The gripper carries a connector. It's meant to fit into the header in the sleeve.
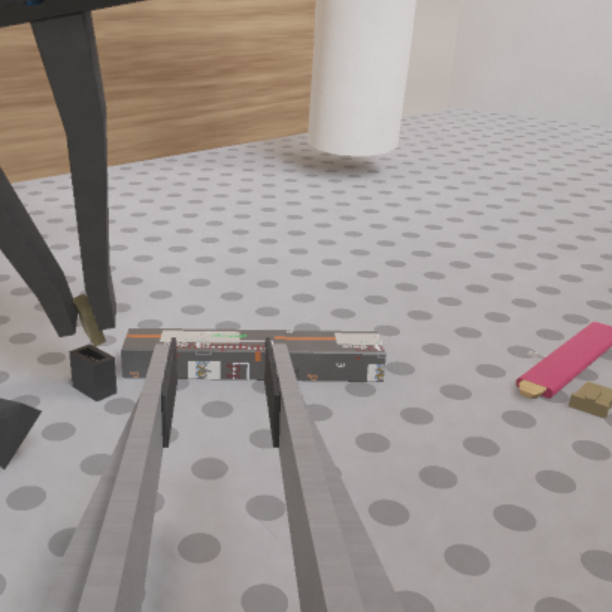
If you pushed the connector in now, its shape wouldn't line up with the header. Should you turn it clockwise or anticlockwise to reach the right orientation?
Turn it anticlockwise.
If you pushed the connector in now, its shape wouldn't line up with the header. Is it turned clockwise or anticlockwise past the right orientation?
It's turned clockwise past it.
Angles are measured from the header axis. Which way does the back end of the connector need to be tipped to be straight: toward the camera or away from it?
The back end needs to be tipped away from the camera.
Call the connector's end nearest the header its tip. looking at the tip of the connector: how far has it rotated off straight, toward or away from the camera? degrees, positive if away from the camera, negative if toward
+14°
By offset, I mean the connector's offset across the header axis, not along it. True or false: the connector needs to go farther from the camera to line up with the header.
True
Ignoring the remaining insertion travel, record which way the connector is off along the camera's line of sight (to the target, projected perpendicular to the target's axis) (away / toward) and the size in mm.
Toward, 2.6 mm
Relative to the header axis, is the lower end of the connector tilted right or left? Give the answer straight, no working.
right
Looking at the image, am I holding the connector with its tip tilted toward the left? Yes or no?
No
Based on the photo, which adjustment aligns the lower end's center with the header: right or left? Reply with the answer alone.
left
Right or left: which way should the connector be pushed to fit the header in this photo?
It should be pushed to the left.
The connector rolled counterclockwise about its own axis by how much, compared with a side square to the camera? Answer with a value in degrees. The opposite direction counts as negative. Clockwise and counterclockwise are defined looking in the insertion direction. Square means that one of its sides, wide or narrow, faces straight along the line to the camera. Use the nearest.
9
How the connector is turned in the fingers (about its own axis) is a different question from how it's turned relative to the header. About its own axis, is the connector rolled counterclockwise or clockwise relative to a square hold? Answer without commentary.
counterclockwise
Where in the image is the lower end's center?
(95, 336)
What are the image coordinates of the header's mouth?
(91, 354)
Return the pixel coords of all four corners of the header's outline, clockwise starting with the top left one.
(77, 351), (88, 347), (106, 357), (95, 361)
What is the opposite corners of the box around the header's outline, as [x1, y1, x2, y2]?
[77, 347, 106, 361]
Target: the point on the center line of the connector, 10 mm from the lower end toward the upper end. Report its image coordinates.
(87, 315)
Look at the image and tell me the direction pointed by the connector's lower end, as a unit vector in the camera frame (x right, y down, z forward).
[0.15, 0.75, 0.64]
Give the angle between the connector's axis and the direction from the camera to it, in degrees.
52°
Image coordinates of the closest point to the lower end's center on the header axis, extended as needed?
(89, 334)
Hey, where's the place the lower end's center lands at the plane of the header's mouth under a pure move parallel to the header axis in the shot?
(97, 357)
